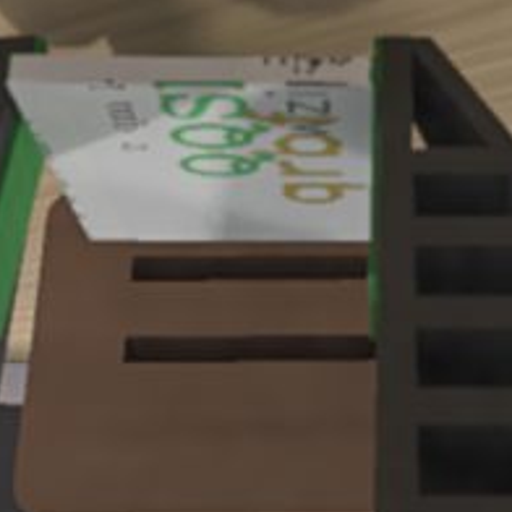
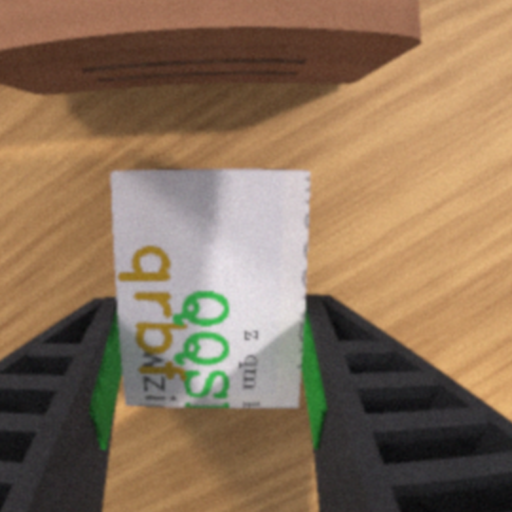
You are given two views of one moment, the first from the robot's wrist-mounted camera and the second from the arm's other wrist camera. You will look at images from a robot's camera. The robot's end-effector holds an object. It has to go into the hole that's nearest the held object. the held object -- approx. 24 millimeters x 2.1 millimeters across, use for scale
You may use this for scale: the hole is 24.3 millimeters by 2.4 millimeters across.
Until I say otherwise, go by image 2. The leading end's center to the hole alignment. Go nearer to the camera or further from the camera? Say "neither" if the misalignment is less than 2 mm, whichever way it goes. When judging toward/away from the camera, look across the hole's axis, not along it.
neither
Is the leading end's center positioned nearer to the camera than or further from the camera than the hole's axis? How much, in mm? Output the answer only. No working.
Nearer, 0.1 mm
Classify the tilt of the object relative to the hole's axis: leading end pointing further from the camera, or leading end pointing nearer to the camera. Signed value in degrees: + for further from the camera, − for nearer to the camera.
-1.1
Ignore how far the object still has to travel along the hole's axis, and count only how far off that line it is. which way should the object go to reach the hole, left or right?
left
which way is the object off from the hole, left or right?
right
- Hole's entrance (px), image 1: (261,267)
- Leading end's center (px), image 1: (232,229)
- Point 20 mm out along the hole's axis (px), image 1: (240,196)
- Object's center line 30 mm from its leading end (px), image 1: (193,81)
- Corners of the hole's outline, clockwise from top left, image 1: (132,256), (391,253), (391,279), (129,282)
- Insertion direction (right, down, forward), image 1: [0.00, 0.50, 0.87]
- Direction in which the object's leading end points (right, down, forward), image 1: [-0.02, 0.51, 0.86]
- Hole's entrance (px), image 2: (195,74)
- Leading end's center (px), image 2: (210,169)
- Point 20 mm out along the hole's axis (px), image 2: (199,234)
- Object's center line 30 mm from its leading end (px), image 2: (211,392)
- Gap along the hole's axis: 11.9 mm
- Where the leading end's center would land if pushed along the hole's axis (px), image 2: (208,73)
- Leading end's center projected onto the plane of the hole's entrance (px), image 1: (245,268)
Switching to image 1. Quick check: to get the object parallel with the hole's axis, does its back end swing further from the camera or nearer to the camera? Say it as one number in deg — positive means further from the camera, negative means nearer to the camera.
-0.7
